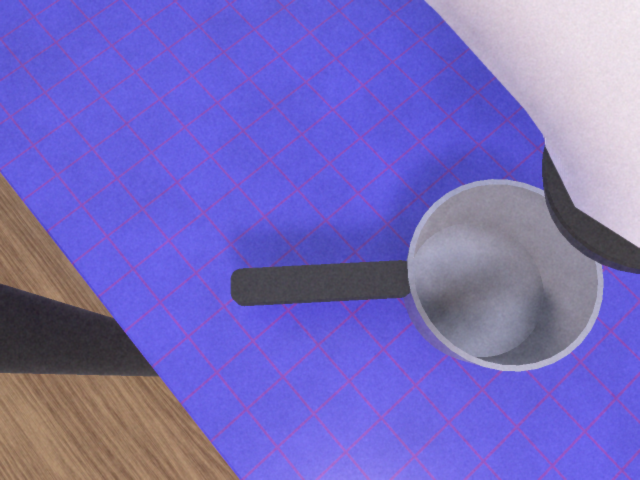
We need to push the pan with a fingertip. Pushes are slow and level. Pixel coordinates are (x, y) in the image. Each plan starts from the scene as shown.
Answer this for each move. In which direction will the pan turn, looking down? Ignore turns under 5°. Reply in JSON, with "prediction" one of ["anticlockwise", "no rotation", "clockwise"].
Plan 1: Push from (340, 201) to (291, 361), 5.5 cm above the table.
{"prediction": "anticlockwise"}
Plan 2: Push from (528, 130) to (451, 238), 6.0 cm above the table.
{"prediction": "anticlockwise"}
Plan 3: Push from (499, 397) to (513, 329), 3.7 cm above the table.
{"prediction": "anticlockwise"}
